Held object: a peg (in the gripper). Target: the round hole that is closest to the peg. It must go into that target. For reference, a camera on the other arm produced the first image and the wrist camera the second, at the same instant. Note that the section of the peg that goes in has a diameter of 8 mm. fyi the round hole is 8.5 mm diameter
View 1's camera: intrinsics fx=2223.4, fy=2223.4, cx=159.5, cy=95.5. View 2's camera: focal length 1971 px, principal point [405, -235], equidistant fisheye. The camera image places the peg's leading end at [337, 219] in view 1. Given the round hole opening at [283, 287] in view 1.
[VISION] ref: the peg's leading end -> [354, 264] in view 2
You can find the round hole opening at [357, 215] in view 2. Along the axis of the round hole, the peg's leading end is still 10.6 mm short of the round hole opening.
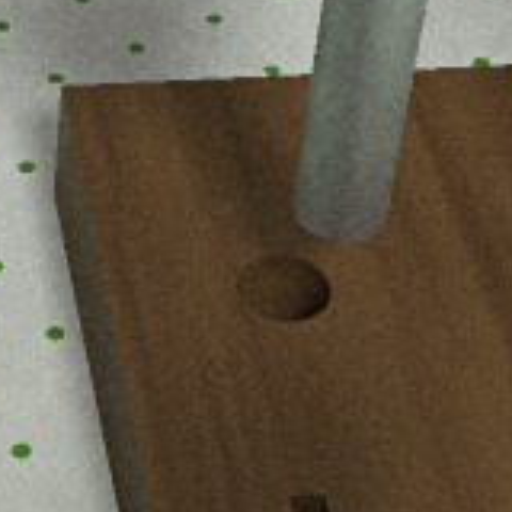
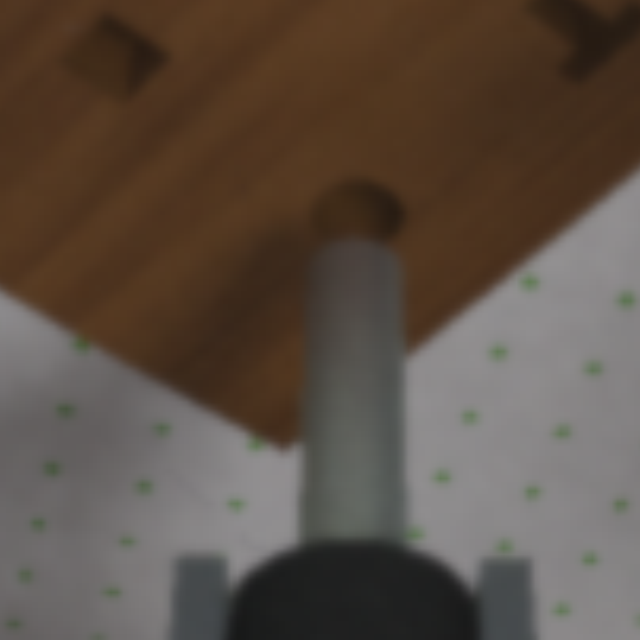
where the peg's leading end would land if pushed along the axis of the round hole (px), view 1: [321, 309]

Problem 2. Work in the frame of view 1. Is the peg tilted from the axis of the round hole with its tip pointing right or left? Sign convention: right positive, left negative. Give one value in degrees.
0
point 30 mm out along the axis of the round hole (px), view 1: [326, 15]

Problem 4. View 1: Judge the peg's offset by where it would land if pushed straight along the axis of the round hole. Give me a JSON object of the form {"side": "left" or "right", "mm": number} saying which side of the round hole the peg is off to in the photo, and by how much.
{"side": "right", "mm": 3.5}

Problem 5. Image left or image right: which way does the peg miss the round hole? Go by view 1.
Image right

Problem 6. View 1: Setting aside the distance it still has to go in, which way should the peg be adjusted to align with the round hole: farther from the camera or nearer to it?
Farther

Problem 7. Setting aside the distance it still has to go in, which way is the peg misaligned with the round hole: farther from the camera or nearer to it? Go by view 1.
Nearer
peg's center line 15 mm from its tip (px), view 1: [361, 80]

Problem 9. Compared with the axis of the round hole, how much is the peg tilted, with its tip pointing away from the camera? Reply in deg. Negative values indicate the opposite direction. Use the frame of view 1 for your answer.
0
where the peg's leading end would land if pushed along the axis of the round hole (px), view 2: [355, 182]
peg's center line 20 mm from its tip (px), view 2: [353, 442]
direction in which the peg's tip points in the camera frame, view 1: [-0.08, 0.78, 0.62]

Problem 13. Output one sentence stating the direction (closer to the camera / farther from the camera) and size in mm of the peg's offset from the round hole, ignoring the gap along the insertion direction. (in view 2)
The peg is 4.0 mm closer to the camera.

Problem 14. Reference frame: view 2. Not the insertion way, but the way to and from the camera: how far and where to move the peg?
4.0 mm farther from the camera
